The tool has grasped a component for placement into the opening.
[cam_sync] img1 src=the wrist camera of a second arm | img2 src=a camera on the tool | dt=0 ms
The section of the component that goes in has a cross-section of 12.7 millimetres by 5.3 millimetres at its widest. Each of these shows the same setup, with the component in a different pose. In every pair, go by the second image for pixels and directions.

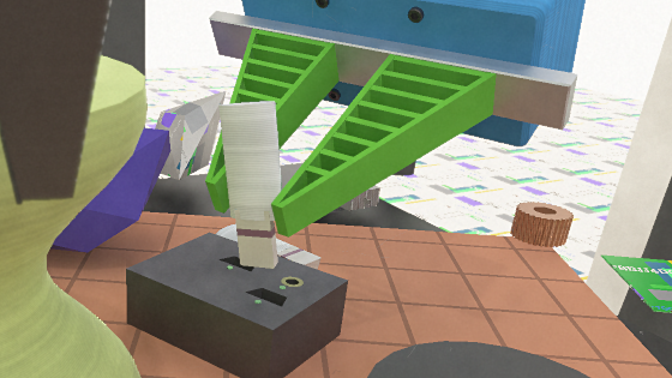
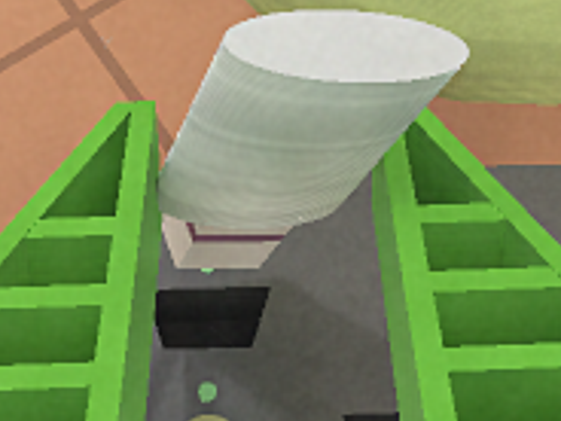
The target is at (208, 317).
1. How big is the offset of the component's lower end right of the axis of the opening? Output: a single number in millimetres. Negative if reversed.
0.8

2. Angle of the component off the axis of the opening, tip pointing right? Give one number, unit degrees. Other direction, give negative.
-12

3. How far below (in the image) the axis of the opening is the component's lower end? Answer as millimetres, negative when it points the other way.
-4.6
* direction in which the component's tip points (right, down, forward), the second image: [-0.27, 0.53, 0.80]
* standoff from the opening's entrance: 12.6 mm

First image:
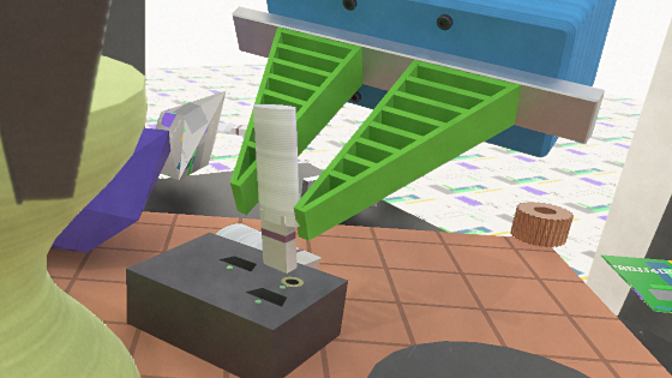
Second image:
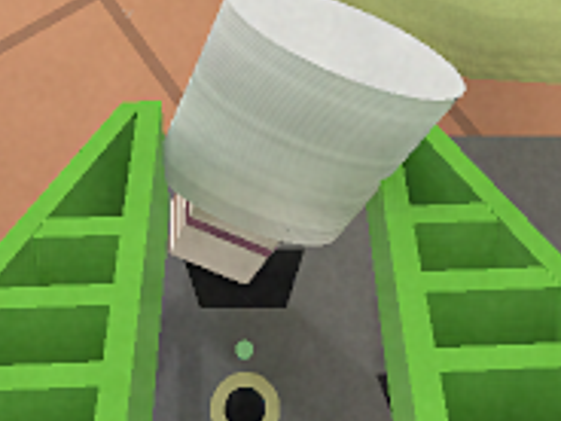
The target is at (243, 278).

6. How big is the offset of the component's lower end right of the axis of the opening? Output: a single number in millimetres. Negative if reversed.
-3.7

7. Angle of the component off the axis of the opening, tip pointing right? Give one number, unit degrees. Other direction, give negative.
-9

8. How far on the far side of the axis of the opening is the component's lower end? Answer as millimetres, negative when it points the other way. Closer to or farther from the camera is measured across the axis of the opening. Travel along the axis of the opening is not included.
-0.6
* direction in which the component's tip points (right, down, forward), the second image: [-0.26, 0.54, 0.80]
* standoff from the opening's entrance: 11.9 mm

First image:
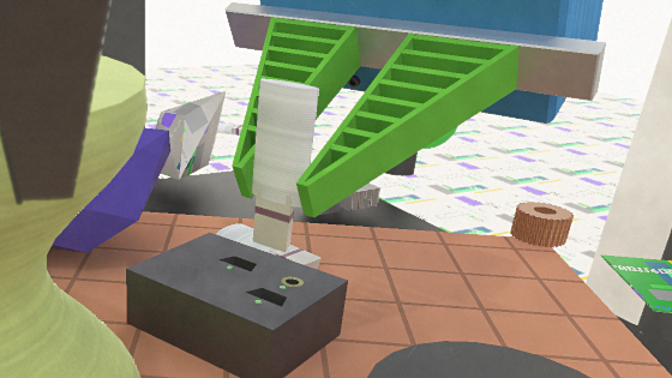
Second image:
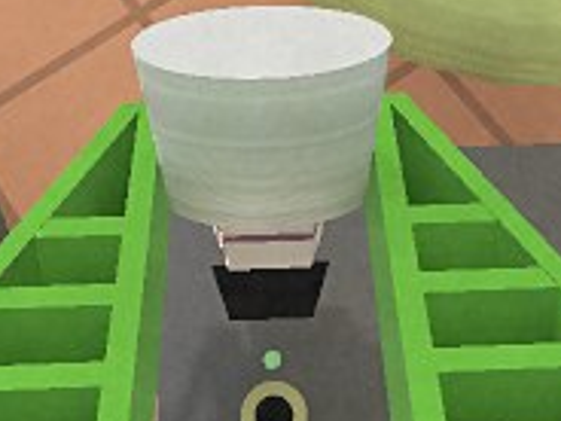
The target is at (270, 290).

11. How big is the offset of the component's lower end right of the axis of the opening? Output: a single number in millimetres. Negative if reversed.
0.0

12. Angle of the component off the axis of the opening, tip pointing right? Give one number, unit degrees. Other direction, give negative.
0

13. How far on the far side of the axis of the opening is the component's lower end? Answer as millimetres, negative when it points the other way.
0.0
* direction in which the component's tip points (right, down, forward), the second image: [-0.02, 0.54, 0.84]
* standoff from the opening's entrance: 18.3 mm

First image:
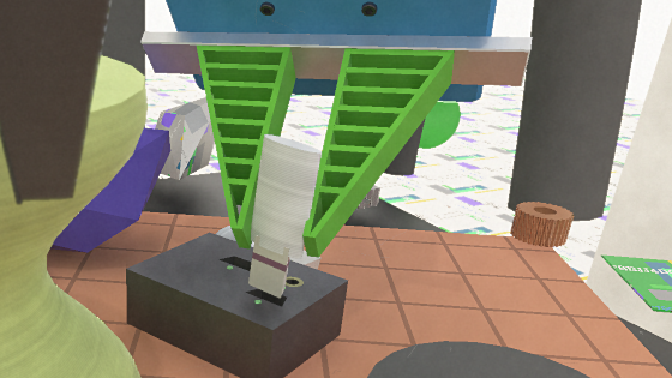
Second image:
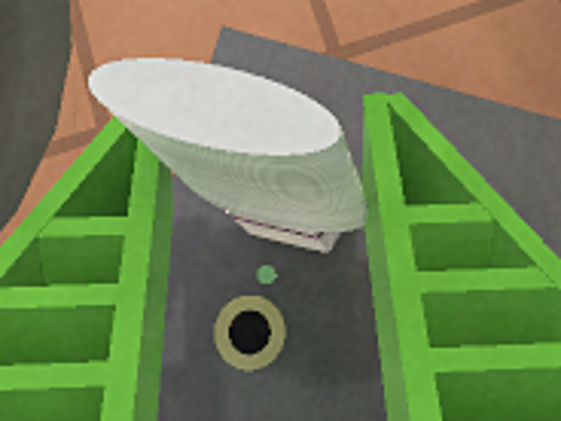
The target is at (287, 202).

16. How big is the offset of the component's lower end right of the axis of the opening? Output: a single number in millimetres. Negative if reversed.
0.9

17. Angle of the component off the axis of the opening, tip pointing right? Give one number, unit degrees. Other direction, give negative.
4

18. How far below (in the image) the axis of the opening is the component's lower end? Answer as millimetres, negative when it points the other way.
2.1
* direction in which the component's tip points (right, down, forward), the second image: [0.11, 0.41, 0.91]
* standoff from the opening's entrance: 1.5 mm

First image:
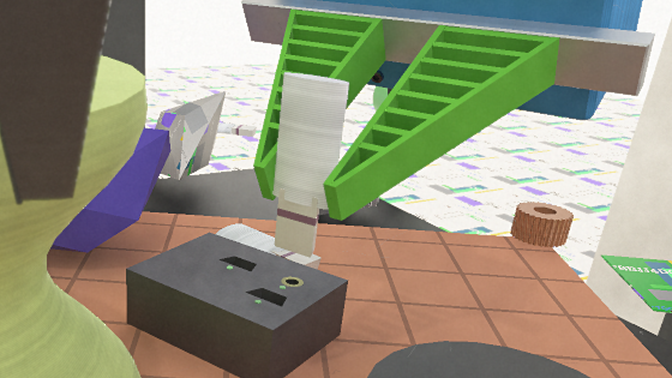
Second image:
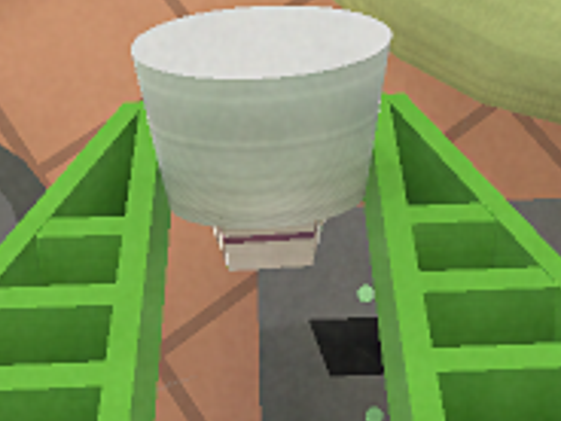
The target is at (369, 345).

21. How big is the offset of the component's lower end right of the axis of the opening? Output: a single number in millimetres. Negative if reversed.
-12.2

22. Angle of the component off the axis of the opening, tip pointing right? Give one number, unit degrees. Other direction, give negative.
0

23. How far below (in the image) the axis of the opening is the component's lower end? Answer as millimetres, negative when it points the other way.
-5.5
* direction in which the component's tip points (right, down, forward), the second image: [-0.02, 0.54, 0.84]
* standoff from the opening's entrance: 22.4 mm
